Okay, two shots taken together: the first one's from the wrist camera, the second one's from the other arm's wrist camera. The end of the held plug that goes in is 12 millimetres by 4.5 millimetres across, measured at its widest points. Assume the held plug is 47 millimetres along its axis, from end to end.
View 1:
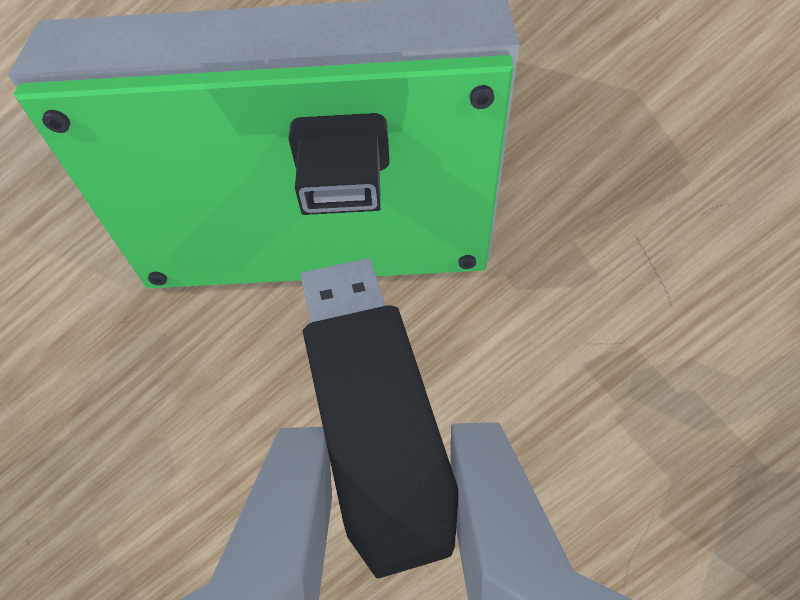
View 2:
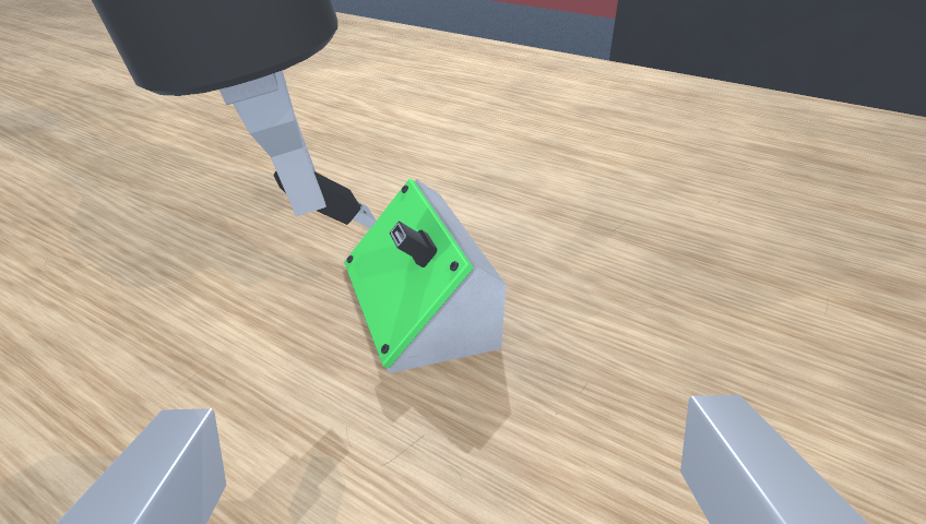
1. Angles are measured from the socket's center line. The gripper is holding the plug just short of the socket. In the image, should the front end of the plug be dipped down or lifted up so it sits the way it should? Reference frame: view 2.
down

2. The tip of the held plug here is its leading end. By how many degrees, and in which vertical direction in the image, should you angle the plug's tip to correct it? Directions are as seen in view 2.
3.8° down

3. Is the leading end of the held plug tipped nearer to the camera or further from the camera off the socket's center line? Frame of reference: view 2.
Further

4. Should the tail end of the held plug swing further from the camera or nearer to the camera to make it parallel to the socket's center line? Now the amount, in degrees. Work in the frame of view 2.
12.9 degrees further

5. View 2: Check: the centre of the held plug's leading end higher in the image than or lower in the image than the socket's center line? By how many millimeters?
0.0 mm
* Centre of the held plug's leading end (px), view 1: (336, 272)
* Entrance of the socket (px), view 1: (338, 198)
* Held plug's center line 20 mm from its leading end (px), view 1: (363, 374)
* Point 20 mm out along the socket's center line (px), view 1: (335, 285)
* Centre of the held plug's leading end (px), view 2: (368, 216)
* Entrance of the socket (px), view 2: (398, 234)
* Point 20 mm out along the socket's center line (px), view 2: (363, 214)
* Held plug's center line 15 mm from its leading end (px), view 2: (343, 204)
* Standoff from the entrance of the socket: 17.2 mm
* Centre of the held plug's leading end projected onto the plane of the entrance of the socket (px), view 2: (398, 234)
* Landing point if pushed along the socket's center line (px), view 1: (338, 198)
